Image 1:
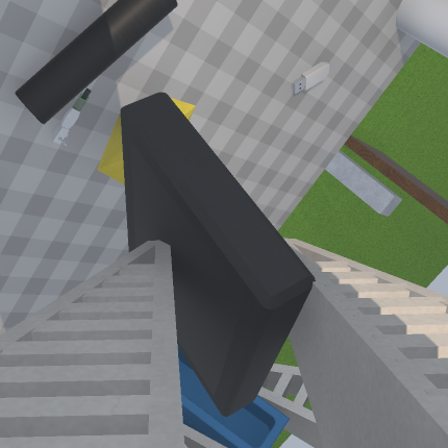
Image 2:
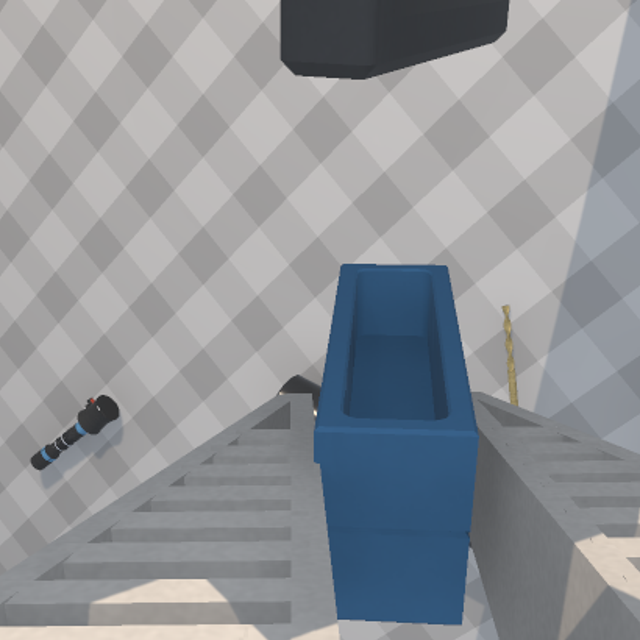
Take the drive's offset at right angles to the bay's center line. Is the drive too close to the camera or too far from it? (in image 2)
Too far
